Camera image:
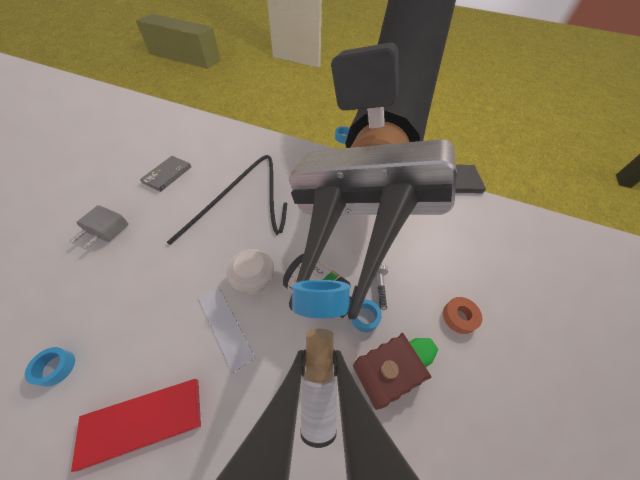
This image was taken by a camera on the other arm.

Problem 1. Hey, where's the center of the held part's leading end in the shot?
(320,309)
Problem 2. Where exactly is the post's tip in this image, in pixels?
(319,333)
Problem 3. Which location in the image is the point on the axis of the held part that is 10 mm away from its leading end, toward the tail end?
(321,289)
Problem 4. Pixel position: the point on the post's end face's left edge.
(305,333)
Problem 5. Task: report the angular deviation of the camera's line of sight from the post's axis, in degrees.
68 degrees
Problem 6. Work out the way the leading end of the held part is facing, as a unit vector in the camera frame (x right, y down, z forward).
[-0.01, 1.00, 0.03]
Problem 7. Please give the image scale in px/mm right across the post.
1.9
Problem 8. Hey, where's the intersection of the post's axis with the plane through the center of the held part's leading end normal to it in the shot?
(320,307)
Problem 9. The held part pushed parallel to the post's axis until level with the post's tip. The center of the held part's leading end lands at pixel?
(320,336)
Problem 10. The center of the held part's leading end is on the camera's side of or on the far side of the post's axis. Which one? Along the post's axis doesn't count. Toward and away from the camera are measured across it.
camera's side
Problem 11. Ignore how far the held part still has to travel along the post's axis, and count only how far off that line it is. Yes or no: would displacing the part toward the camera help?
No
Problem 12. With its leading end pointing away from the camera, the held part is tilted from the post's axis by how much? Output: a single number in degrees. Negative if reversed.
0
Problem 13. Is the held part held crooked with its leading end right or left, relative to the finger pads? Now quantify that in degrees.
0 degrees
